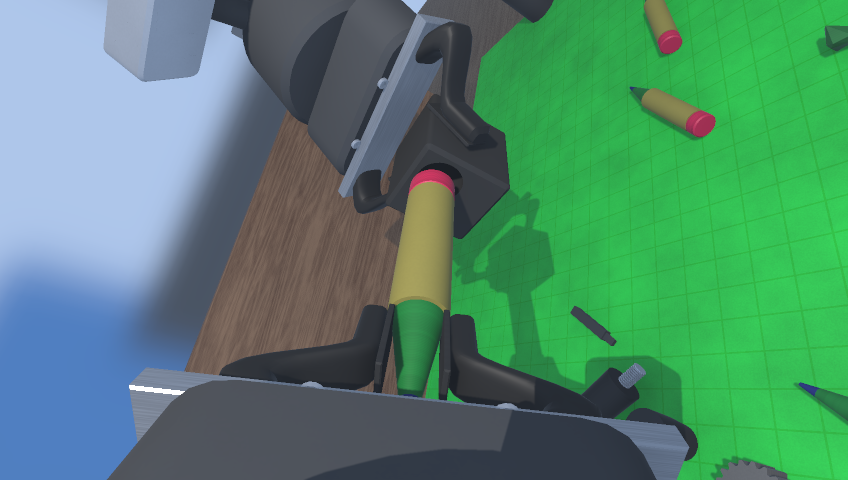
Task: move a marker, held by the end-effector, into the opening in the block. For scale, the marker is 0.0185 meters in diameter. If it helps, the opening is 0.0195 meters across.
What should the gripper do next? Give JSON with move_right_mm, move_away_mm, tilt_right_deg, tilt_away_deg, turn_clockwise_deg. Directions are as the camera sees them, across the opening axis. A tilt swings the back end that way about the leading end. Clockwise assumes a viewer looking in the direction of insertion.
{"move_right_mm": 2.7, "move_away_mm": -1.4, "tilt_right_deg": 0, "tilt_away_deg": 7, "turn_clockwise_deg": 0}
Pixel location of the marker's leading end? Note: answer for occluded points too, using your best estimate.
(432, 187)
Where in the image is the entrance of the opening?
(439, 181)
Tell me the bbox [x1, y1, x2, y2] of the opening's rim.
[416, 162, 463, 199]
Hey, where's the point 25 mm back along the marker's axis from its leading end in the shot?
(428, 223)
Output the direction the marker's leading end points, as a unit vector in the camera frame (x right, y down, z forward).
[0.07, -0.61, 0.79]
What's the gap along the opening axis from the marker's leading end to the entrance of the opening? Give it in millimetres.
2.6 mm
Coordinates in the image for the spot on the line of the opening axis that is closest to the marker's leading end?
(439, 185)
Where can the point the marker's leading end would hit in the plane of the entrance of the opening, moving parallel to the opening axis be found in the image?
(432, 183)
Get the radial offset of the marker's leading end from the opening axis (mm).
3.0 mm
